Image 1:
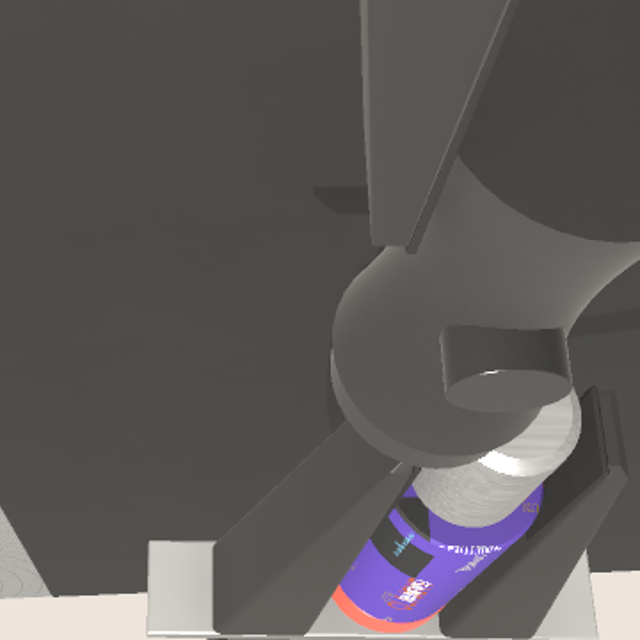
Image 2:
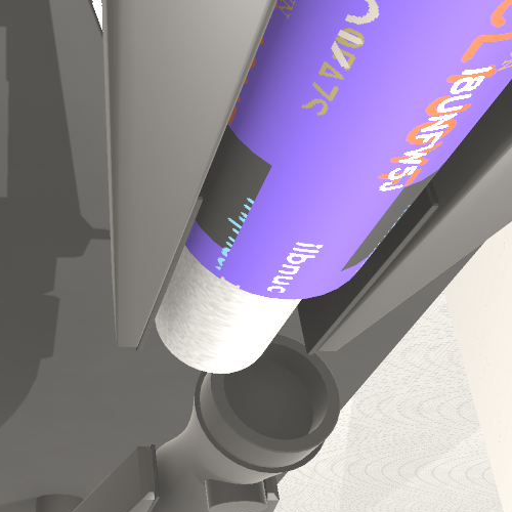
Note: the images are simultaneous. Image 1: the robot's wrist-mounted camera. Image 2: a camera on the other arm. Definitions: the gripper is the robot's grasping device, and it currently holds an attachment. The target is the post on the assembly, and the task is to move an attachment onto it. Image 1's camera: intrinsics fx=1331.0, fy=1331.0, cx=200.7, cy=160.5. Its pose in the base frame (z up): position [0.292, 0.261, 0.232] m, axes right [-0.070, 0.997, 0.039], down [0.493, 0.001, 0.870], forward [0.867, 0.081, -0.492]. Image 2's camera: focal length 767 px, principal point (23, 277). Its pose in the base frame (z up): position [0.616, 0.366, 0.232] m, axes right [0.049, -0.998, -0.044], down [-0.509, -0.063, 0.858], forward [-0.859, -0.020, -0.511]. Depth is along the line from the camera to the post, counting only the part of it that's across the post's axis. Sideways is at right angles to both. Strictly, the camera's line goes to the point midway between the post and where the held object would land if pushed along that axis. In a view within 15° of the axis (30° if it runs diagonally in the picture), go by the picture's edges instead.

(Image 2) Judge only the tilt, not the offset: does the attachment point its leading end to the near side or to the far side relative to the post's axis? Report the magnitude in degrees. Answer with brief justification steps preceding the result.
Leading end at (275, 389)
50 mm back along its center line: (215, 462)
If it were straight, that would be at (215, 461)
The difference has a component of 0.2 px to the near side
At about 3.43 px/mm, that's 0.2 / 3.43 = 0.1 mm
Its tail end leans asin(0.1 / 50) = 0° that way
Answer: 0 degrees
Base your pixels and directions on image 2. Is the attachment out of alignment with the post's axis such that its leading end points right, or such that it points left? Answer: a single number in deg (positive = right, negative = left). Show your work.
Leading end at (275, 389)
50 mm back along its center line: (215, 462)
If it were straight, that would be at (215, 461)
The difference has a component of 0.1 px left
At about 3.94 px/mm, that's 0.1 / 3.94 = 0.0 mm
Its tail end leans asin(0.0 / 50) = 0° that way
Answer: 0
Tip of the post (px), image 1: (517, 405)
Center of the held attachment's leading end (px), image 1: (427, 373)
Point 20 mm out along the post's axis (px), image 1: (555, 359)
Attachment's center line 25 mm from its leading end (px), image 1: (469, 302)
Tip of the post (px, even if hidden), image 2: (209, 325)
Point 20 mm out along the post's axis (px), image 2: (185, 368)
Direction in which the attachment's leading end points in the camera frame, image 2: [0.04, -0.51, -0.86]
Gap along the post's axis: 22.1 mm
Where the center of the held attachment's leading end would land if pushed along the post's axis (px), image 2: (313, 343)
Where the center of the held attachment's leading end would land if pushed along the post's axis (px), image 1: (397, 423)
